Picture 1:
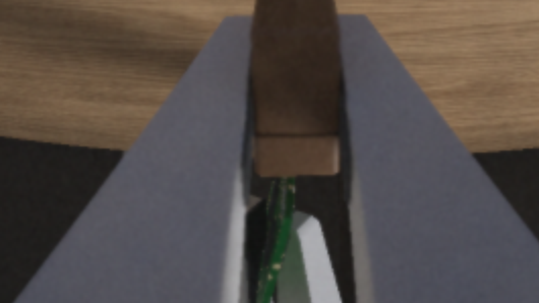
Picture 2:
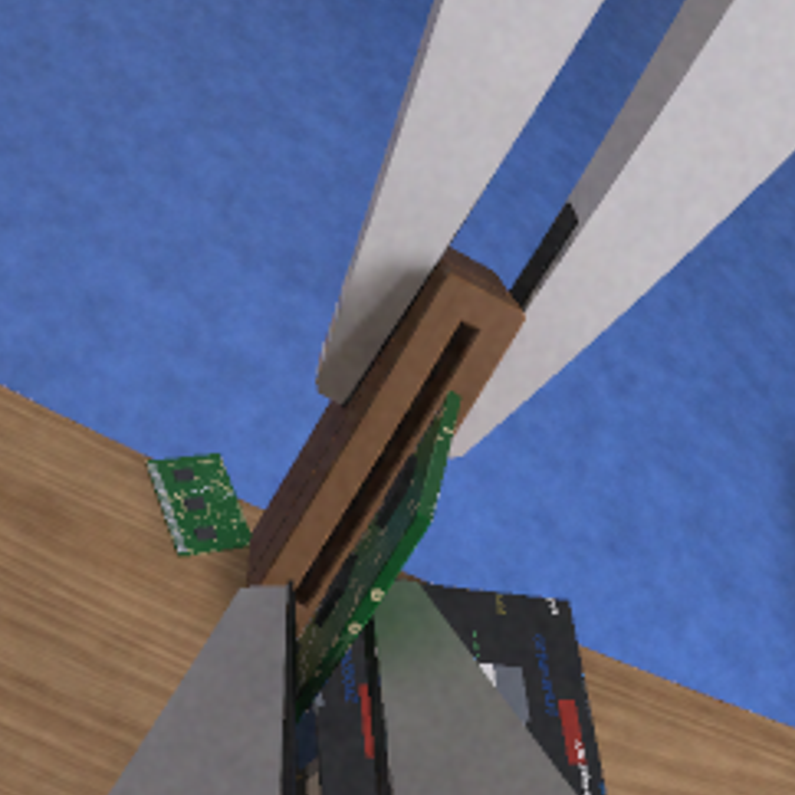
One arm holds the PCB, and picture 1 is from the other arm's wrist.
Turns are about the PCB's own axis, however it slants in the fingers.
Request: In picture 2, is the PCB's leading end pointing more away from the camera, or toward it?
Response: Away

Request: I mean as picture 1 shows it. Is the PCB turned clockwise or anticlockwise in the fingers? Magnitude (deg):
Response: 29.7° anticlockwise
